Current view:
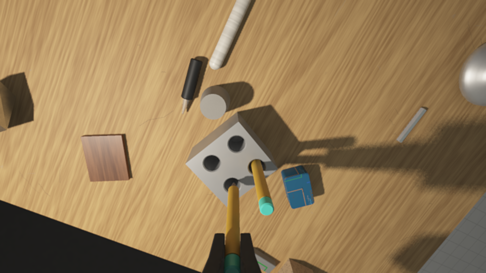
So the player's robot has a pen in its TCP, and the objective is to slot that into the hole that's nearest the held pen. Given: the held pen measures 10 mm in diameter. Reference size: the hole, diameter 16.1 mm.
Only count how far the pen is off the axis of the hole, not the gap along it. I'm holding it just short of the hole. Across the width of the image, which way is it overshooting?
To the right.
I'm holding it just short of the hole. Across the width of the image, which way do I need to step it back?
To the left.
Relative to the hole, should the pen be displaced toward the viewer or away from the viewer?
Away from the viewer
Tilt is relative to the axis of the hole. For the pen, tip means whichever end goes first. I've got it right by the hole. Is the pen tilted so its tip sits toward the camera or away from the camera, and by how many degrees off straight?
Tip toward the camera, 2.8°
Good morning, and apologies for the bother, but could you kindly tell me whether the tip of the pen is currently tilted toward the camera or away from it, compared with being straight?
Toward
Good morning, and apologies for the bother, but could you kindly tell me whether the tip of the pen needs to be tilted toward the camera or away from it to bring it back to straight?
Away
